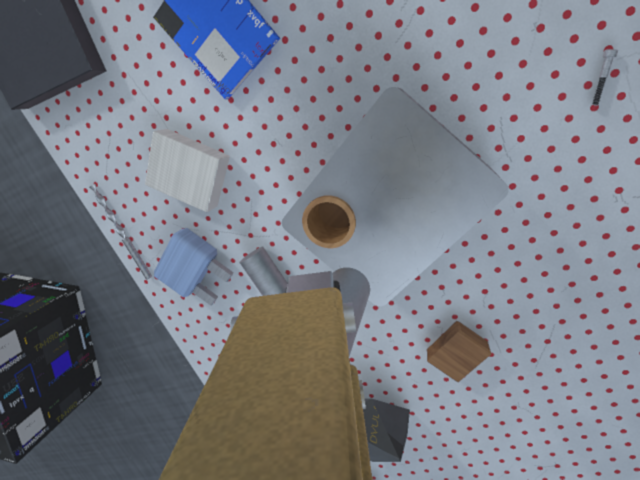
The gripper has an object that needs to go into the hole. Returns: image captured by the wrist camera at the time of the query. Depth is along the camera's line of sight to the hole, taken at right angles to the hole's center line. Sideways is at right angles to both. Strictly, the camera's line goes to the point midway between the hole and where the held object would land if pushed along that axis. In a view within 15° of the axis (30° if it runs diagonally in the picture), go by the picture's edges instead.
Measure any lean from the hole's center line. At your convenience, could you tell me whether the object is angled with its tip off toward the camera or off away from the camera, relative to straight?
Away
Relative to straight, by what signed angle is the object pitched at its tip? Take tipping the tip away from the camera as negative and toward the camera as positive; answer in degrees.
-5.1°
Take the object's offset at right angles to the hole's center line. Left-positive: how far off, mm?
-19.1 mm
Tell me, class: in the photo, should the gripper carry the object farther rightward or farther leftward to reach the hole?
It should carry it farther leftward.
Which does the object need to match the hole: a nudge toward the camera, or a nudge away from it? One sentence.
It needs a nudge toward the camera.
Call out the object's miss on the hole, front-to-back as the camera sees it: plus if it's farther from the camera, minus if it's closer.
+5.2 mm
